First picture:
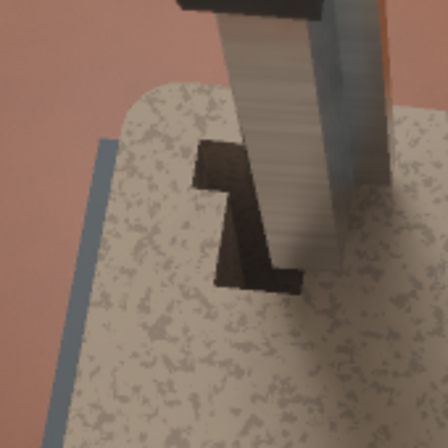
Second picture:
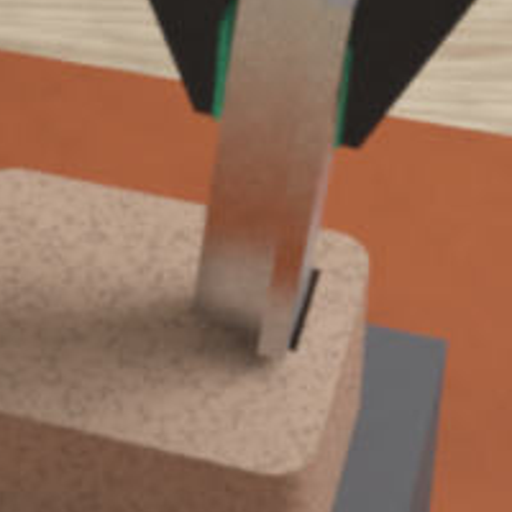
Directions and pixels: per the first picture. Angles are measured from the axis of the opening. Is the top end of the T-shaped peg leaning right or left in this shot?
Left.
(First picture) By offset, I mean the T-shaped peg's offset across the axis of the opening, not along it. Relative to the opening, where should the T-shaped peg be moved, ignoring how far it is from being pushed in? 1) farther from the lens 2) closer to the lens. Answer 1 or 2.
1
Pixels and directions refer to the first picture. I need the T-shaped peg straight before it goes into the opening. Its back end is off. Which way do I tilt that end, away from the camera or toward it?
Toward the camera.
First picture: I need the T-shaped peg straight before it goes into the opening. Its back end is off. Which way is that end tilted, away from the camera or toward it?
Away from the camera.
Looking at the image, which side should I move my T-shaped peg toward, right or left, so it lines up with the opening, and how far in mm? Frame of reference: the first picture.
Left, 5.9 mm
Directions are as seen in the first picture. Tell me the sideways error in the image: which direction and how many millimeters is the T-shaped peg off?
Right, 5.9 mm
